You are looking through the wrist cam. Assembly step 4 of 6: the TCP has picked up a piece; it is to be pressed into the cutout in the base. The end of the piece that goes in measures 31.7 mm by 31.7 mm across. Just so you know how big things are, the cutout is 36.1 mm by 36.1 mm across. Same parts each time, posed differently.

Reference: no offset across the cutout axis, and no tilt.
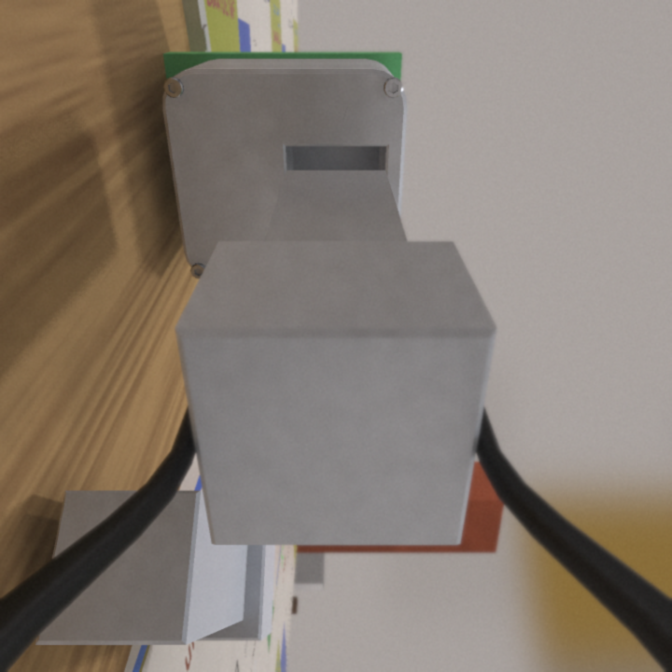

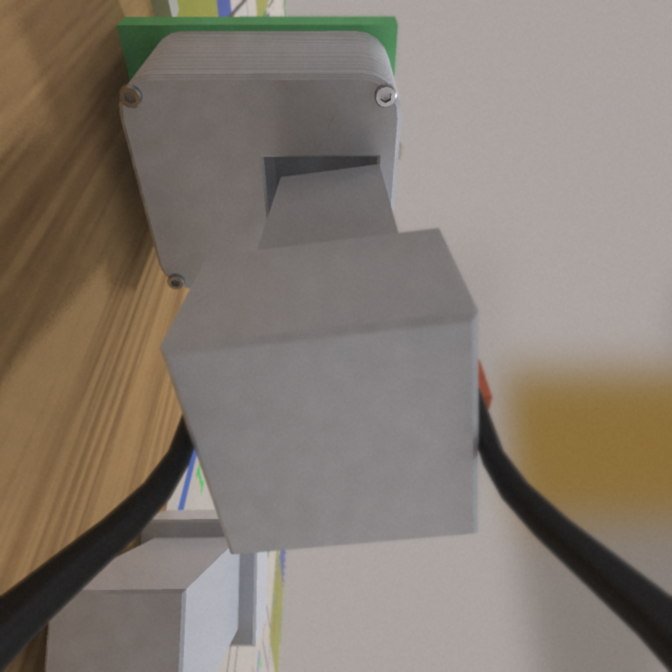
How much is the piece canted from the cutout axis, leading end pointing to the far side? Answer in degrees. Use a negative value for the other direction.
+12
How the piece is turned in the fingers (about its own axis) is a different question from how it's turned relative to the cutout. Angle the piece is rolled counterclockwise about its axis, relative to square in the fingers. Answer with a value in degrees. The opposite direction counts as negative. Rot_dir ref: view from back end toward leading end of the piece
+7
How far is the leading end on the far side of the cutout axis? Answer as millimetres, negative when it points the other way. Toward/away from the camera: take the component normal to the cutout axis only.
+1
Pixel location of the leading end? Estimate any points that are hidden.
(336, 217)
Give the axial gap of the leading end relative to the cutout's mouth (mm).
4 mm

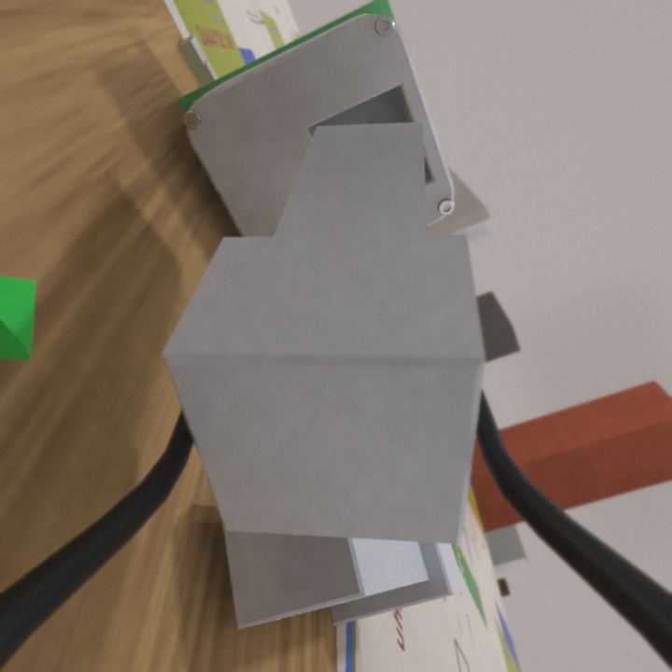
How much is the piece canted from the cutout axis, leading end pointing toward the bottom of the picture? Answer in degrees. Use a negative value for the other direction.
-9
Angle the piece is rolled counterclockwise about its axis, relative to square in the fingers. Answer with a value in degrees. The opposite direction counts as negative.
+4
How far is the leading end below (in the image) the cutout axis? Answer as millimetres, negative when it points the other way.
-1
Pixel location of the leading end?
(371, 173)
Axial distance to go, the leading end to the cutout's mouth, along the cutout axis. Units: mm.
Unclear from nearly end-on: roughly 30 to 53 mm. A side view would help.

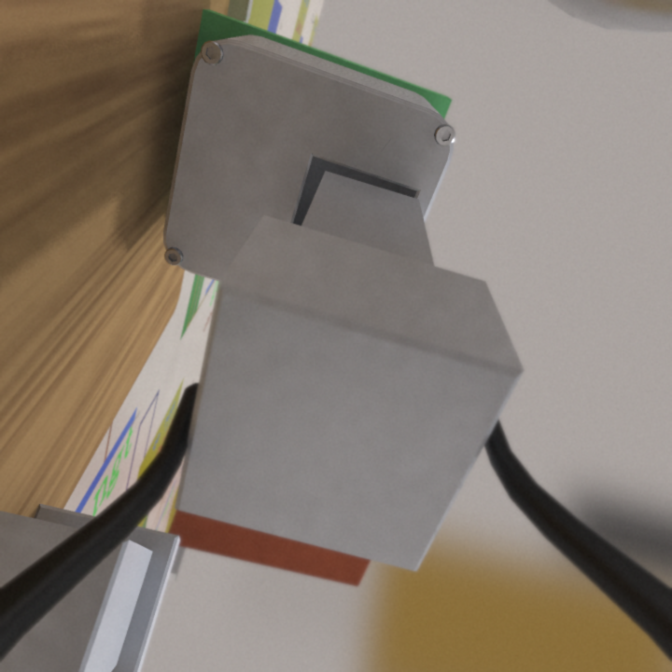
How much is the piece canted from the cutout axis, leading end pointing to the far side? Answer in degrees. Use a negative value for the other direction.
+2
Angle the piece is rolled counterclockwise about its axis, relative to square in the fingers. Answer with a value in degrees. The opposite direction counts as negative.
-16
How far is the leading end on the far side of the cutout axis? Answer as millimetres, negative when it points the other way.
+1
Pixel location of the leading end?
(358, 230)
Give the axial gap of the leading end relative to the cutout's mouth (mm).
2 mm

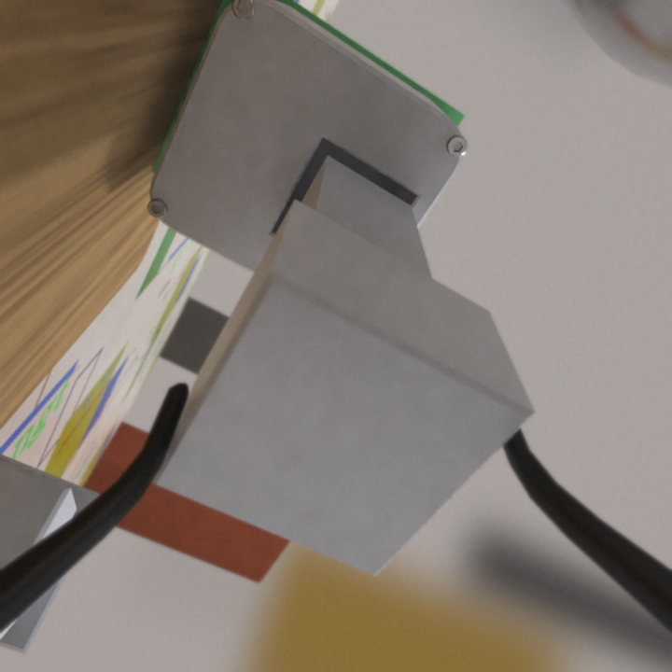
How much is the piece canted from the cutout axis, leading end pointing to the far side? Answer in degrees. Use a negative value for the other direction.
0
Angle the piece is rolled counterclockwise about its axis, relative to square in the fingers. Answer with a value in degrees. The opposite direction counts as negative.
-30
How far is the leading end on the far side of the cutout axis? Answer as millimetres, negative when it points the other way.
+2
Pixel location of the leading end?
(345, 221)
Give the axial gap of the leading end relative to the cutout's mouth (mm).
1 mm

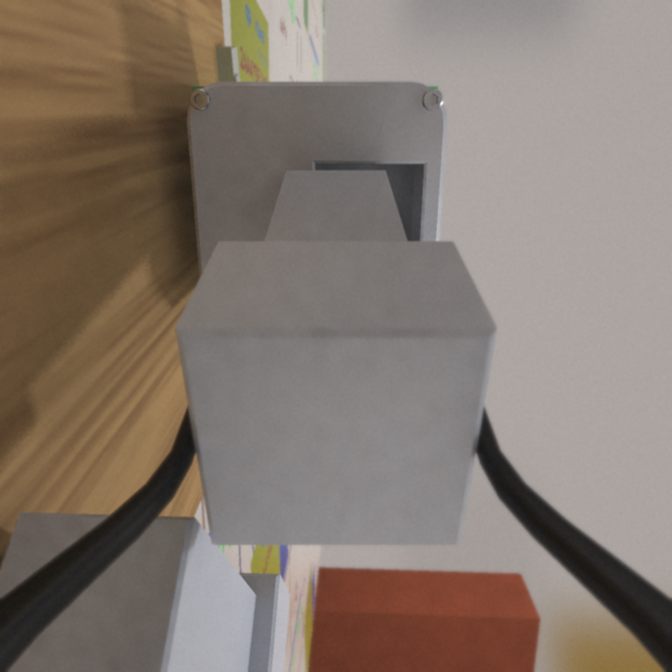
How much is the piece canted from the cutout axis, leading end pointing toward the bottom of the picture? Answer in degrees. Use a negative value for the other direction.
-11
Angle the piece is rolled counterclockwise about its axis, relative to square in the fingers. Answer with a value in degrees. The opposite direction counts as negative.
0
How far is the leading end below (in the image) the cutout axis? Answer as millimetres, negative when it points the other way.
-1
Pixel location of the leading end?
(335, 217)
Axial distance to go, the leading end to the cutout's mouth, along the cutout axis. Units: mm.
Unclear from nearly end-on: roughly 0 to 21 mm. A side view would help.

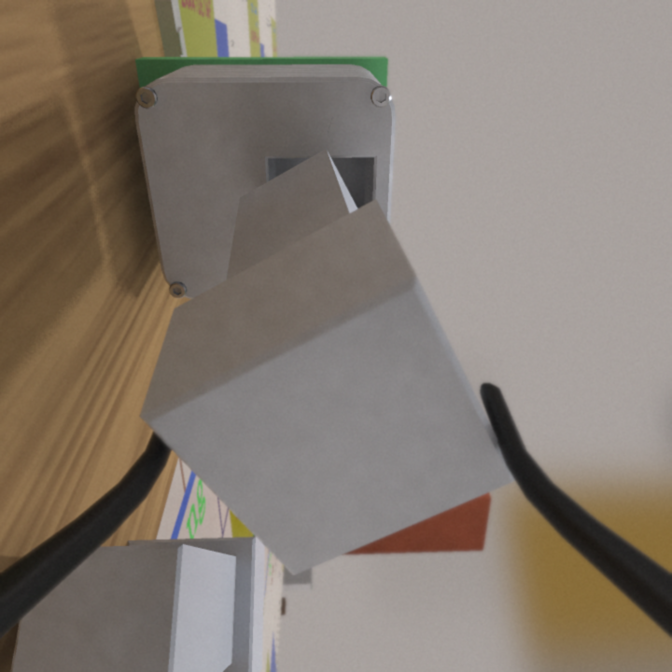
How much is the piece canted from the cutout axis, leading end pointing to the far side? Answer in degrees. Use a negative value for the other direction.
0
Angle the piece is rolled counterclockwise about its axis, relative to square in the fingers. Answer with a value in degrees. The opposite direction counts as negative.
+28
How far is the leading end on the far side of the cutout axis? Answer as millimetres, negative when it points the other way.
-2
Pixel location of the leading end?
(306, 214)
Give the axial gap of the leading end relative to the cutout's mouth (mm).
12 mm

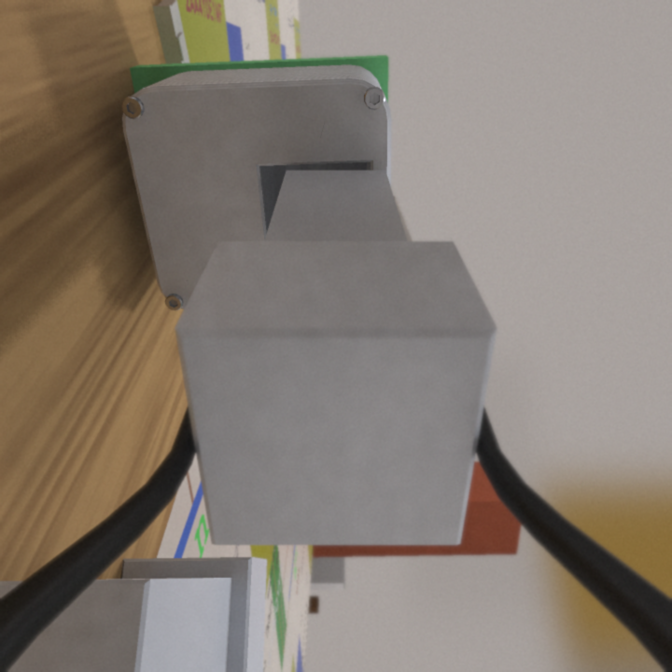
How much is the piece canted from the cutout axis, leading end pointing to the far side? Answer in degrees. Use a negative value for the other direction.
0
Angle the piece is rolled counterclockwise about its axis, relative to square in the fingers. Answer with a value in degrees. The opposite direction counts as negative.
0
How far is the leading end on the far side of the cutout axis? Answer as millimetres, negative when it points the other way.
-2
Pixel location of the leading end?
(336, 217)
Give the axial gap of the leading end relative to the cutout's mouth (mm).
2 mm
